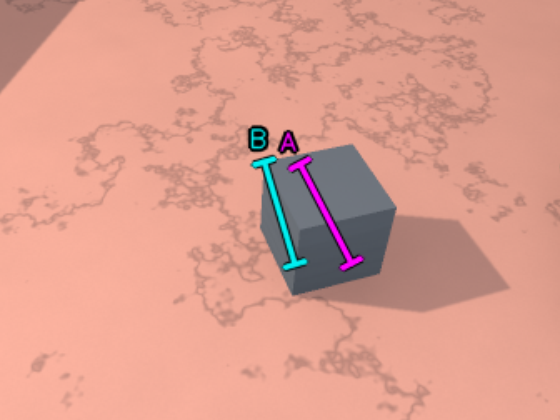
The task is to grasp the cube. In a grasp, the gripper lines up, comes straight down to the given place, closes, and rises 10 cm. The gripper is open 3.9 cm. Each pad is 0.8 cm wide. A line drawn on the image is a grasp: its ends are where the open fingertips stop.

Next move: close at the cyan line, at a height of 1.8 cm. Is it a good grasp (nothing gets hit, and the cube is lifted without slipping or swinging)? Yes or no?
Yes
